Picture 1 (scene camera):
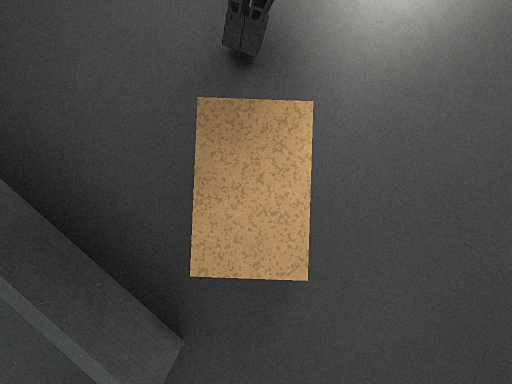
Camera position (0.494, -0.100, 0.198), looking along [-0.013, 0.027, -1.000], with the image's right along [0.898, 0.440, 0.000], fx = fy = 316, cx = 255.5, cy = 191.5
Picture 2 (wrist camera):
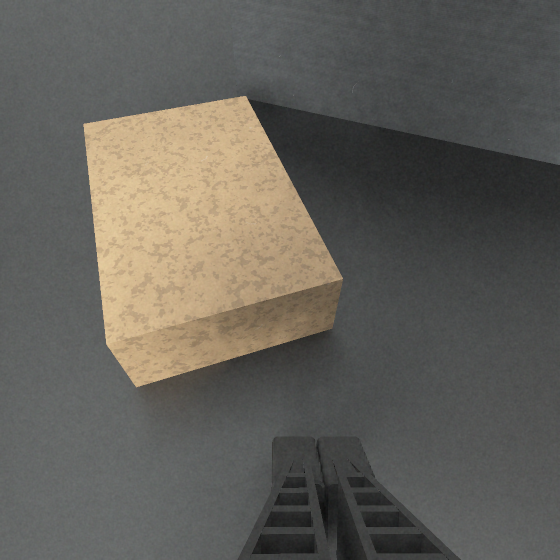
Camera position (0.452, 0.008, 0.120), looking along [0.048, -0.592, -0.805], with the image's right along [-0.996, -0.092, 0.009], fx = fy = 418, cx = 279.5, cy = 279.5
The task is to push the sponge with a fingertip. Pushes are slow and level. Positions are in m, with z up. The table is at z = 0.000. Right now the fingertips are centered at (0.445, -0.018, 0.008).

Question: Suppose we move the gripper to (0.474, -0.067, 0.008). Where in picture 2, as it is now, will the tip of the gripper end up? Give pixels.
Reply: (231, 295)

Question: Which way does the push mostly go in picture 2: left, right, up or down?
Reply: up

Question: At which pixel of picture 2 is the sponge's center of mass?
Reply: (199, 219)

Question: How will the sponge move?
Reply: It slides along with almost no turn.

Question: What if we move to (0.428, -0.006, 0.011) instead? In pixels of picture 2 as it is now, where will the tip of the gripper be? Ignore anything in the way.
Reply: (387, 523)

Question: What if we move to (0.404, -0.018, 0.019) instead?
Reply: (501, 471)
